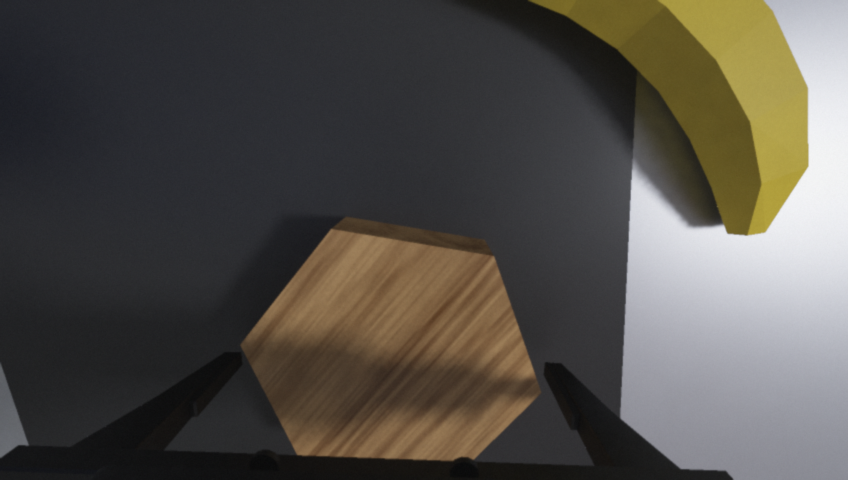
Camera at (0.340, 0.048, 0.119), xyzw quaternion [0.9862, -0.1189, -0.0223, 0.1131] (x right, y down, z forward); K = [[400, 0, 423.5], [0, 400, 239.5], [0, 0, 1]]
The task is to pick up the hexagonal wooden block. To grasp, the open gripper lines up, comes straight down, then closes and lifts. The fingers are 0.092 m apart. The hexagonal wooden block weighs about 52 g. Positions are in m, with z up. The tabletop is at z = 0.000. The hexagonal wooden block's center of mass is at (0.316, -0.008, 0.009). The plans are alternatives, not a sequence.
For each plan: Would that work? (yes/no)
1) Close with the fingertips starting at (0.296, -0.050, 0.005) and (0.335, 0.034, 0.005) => yes
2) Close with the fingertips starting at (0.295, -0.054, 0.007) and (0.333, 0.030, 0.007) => yes
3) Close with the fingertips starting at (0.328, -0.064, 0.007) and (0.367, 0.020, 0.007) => no
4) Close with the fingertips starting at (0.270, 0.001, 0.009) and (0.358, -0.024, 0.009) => yes
